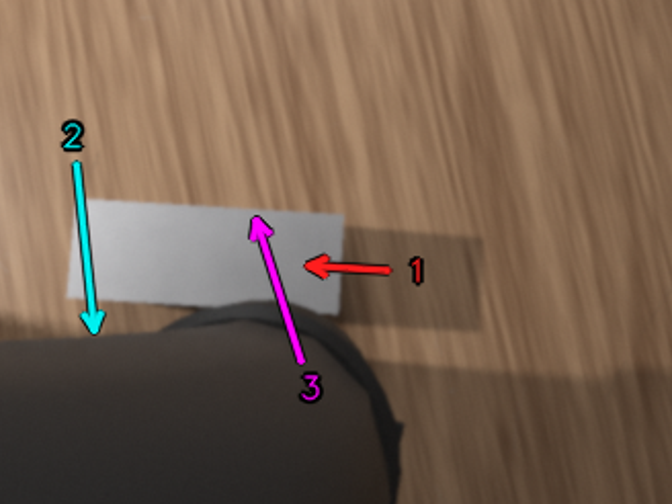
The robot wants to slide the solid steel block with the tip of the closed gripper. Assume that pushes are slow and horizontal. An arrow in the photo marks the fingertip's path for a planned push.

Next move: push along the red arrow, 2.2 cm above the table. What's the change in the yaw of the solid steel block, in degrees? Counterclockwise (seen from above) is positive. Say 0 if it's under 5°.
0

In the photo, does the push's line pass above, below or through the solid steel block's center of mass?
Through it

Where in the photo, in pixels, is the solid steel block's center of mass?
[215, 258]

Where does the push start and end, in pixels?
From [387, 270] to [308, 265]
